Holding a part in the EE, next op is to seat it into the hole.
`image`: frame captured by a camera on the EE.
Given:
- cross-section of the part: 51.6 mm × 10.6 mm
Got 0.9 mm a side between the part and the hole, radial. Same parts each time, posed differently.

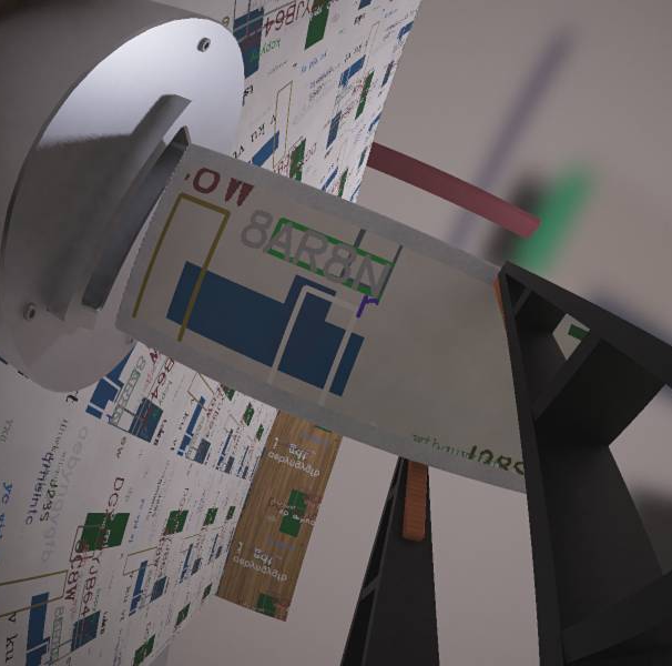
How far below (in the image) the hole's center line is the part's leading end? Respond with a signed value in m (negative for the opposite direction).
0.0027
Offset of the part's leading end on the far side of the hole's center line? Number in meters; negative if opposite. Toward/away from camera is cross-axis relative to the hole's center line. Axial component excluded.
0.0017
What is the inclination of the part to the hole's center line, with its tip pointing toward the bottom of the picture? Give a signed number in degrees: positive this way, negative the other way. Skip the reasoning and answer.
2
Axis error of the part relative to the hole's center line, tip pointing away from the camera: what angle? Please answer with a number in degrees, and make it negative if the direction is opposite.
9
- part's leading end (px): (154, 236)
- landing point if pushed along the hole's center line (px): (134, 226)
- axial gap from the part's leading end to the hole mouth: 0.0073 m

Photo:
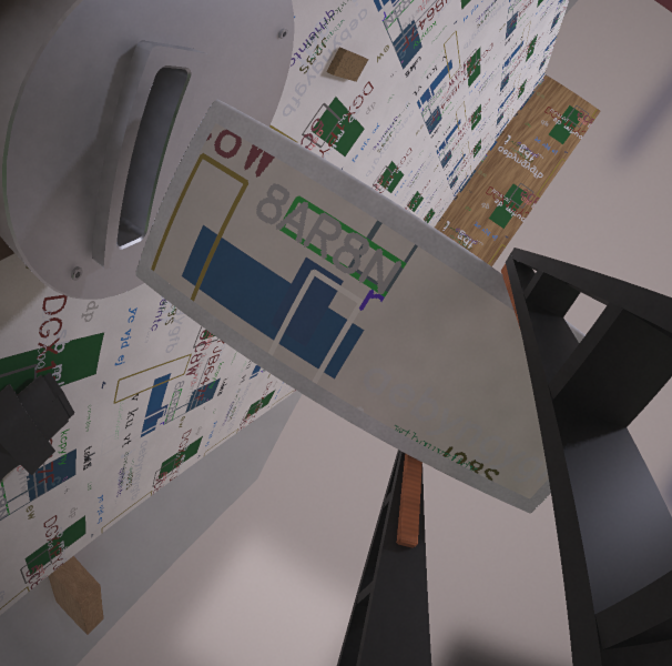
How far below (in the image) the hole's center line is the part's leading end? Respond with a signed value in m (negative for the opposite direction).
0.0023
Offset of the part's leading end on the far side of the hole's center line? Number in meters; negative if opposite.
0.0012
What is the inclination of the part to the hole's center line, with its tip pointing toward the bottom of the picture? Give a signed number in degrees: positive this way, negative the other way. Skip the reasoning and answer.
-2
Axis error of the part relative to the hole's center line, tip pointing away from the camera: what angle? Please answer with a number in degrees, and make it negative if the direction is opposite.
-1
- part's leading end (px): (177, 189)
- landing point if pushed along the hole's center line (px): (145, 170)
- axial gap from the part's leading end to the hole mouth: 0.0146 m
